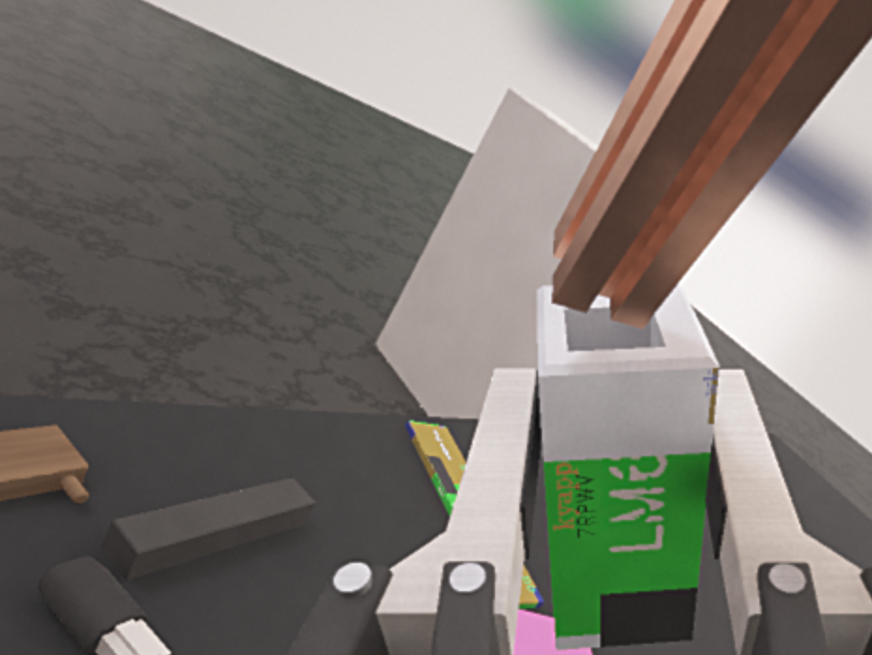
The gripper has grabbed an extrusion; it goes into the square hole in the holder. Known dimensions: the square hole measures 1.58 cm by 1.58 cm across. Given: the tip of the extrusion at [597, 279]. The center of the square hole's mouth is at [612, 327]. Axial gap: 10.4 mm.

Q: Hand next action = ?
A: Tilt the extrusion's tail end 24.6 deg to the left and 23.8 deg further from the camera, pivoting on its leading end. Move the extrusion 0.0023 m to the right and 0.0042 m further from the camera. Then push it straight in.
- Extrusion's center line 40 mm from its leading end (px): [744, 51]
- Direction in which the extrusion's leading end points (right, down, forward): [-0.41, 0.51, 0.76]
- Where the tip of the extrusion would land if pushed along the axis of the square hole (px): [598, 338]
